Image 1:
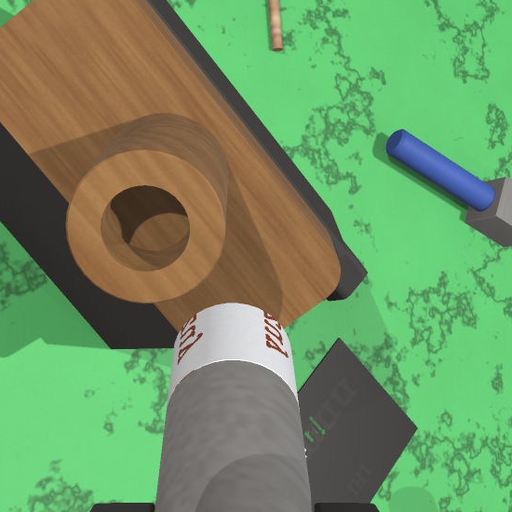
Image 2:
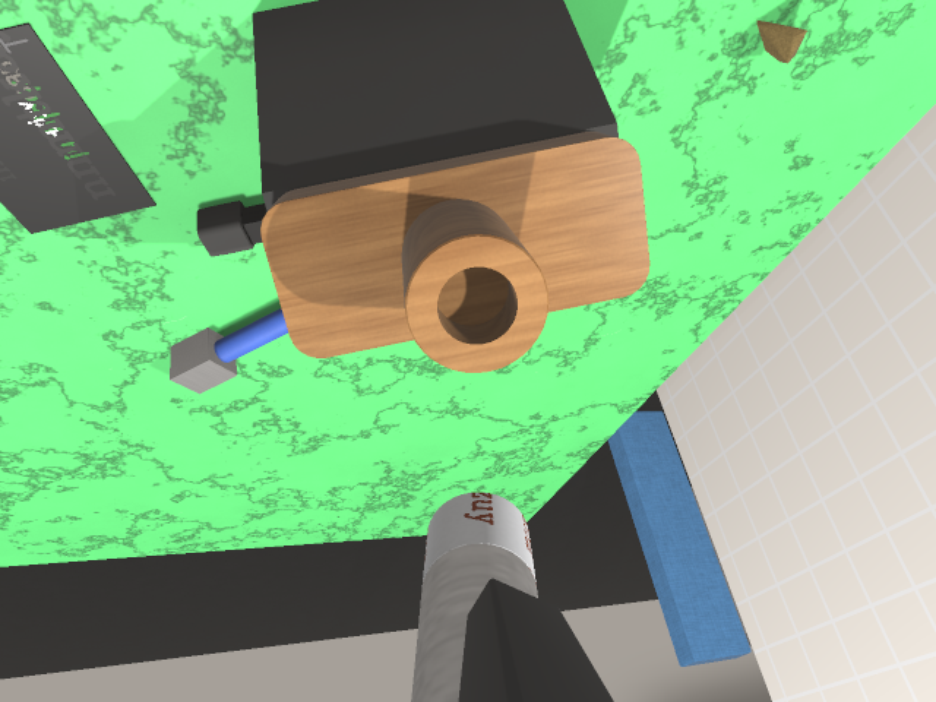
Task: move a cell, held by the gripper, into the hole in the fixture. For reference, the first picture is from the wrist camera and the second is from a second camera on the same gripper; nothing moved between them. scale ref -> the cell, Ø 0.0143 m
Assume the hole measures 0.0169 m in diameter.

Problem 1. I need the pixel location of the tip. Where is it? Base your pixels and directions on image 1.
[232, 354]
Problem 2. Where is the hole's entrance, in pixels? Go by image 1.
[145, 228]
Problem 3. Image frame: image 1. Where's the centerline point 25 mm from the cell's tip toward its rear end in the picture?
[233, 495]
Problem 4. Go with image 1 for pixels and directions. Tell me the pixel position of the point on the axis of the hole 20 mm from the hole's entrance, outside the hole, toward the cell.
[132, 263]
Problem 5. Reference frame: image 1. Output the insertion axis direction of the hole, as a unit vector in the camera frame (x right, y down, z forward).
[0.00, -0.20, 0.98]
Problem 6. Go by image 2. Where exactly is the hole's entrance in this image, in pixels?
[477, 306]
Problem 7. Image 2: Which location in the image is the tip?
[478, 535]
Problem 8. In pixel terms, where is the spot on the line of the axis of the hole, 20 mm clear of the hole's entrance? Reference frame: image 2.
[489, 338]
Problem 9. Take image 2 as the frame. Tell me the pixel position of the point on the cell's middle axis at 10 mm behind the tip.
[479, 578]
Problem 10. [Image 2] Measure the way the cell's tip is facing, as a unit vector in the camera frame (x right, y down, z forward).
[0.00, -0.31, 0.95]
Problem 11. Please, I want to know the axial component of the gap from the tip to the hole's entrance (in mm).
58 mm
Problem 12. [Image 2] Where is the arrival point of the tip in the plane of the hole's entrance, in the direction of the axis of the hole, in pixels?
[447, 377]
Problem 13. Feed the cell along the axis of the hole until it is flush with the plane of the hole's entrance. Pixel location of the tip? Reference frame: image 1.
[234, 220]
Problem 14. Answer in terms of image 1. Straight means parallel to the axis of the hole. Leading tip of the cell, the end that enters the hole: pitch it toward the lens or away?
Away
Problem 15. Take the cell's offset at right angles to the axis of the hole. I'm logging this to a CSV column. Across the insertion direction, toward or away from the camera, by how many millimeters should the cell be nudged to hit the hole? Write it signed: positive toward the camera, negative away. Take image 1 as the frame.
-5
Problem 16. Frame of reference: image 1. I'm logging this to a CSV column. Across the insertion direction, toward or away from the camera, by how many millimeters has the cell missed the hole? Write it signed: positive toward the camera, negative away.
5
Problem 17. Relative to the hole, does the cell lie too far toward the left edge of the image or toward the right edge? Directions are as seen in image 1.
It lies too far toward the right edge.
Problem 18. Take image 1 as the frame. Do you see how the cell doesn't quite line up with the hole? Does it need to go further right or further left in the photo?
It needs to go further left.
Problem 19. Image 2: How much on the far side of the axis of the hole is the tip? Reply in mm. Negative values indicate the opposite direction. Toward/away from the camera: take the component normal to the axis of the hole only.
14
